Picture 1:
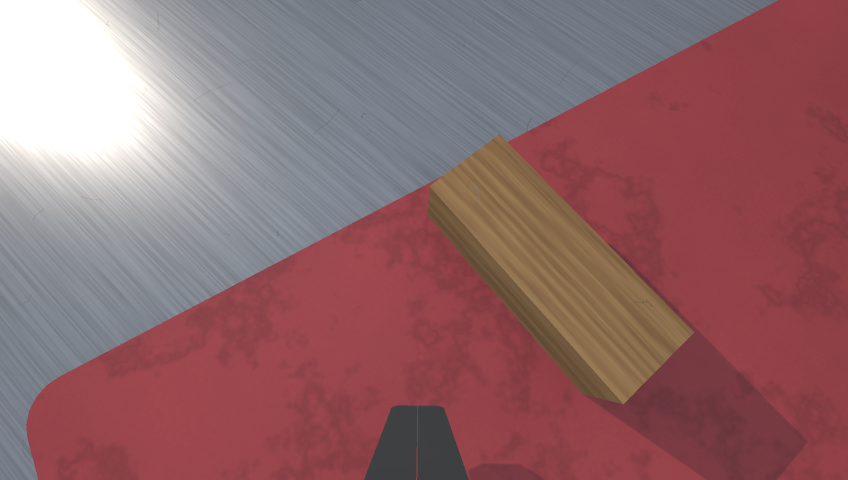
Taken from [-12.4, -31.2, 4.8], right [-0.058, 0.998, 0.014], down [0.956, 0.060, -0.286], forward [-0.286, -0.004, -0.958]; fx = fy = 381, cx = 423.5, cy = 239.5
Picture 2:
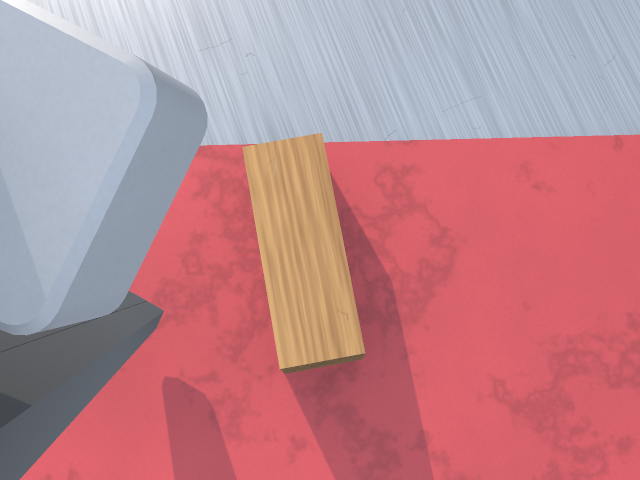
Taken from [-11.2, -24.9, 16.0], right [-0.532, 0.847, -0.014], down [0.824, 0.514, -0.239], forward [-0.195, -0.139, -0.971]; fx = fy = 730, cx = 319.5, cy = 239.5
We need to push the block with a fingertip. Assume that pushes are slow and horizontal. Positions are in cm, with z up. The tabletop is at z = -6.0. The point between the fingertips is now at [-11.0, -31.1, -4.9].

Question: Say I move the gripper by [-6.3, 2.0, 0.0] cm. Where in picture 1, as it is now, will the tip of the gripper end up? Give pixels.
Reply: [504, 175]

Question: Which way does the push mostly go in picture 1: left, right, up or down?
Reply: up

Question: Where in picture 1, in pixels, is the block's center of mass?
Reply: [541, 265]

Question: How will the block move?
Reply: It slides, and turns clockwise by about 35° (seen from above).
